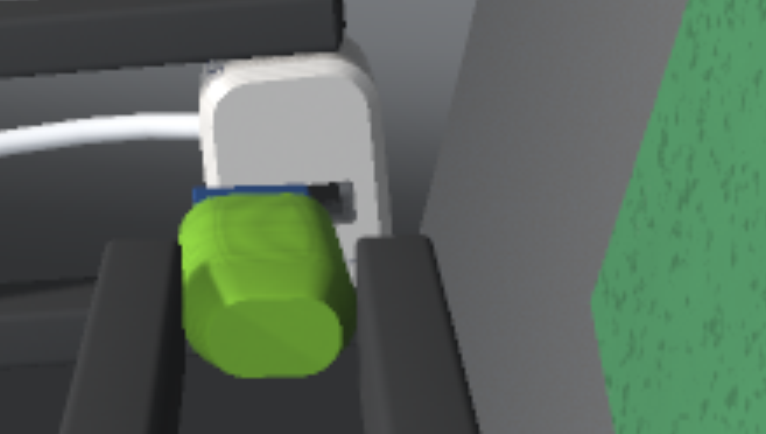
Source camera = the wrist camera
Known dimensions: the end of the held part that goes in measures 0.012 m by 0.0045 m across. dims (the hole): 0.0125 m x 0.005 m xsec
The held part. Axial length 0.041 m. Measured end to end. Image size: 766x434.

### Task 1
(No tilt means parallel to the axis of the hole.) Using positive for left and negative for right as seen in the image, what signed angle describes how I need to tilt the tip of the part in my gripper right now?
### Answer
-2.1°
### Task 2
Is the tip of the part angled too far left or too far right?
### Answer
Too far left
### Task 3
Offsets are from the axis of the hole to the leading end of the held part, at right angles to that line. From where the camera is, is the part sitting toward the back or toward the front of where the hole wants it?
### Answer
front
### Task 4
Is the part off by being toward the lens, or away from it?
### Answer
Toward the lens, 4.2 mm.
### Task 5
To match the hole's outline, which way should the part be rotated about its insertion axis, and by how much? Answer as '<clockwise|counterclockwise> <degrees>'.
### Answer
counterclockwise 4.7
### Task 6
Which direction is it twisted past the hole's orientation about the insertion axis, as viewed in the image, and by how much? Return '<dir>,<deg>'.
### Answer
clockwise,4.7
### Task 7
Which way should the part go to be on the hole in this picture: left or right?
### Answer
right
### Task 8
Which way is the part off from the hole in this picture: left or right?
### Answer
left
